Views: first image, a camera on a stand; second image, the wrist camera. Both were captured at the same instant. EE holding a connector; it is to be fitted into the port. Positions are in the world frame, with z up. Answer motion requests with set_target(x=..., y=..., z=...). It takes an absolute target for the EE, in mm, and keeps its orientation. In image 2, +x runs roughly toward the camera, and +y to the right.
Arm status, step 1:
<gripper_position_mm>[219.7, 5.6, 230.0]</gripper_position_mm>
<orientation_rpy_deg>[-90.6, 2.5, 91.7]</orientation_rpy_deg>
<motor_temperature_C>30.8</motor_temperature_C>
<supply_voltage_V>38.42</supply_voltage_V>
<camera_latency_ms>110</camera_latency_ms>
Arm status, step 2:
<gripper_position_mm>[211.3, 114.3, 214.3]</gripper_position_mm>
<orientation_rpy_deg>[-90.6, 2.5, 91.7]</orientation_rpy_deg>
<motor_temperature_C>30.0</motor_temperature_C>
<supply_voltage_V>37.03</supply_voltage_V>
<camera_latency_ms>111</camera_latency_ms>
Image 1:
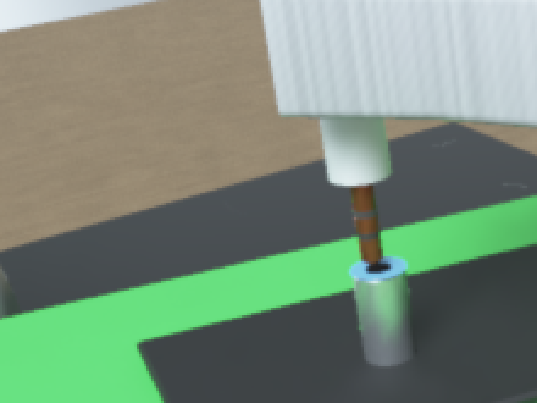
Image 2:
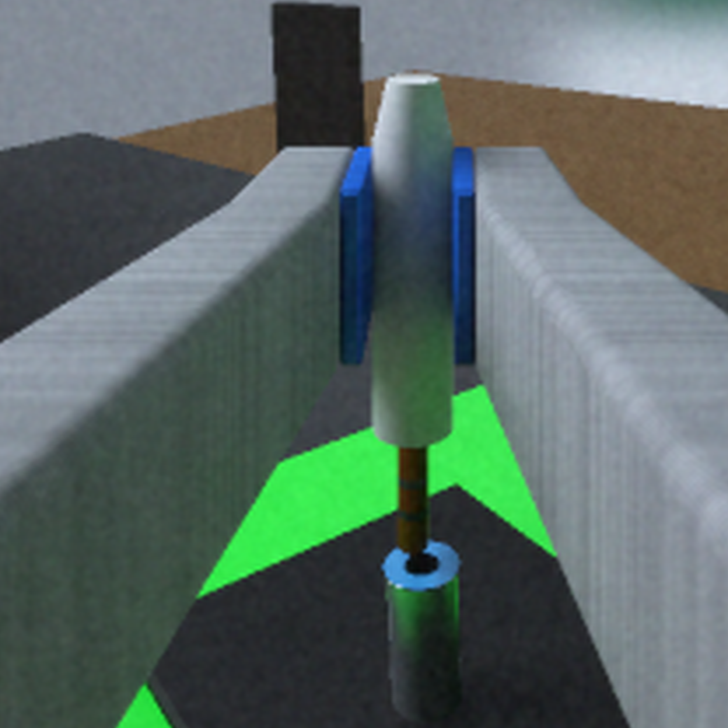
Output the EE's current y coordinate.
114.3 mm

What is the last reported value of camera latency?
111 ms

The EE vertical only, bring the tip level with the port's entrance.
set_target(x=211.3, y=114.3, z=212.7)
